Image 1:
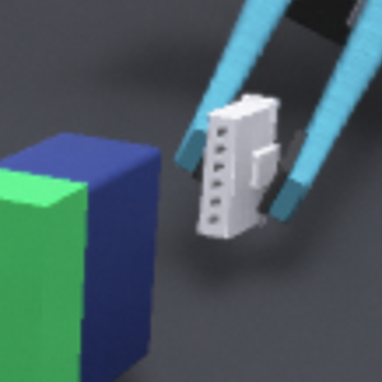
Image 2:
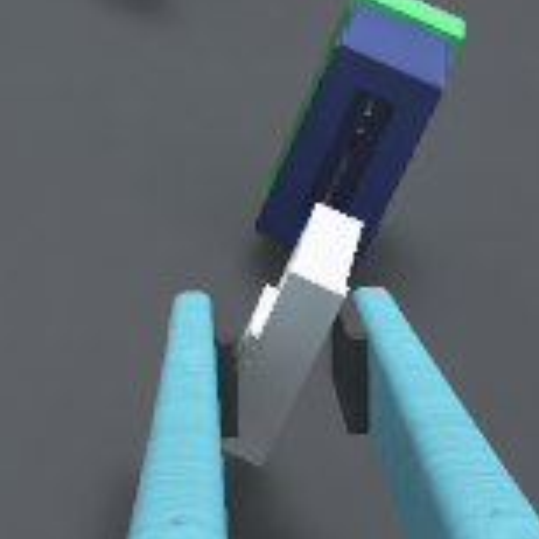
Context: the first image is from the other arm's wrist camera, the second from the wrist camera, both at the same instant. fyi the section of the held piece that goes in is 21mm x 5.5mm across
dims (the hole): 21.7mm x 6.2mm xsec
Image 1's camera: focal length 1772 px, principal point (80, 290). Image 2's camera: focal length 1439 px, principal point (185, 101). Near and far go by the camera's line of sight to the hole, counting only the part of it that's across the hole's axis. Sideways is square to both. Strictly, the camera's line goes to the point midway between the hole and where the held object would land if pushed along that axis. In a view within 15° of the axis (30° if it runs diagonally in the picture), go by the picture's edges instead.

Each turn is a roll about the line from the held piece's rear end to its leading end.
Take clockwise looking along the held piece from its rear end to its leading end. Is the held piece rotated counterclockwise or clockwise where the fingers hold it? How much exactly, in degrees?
Clockwise, 23°
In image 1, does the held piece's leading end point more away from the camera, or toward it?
Toward
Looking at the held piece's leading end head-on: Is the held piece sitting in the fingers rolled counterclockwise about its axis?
Yes
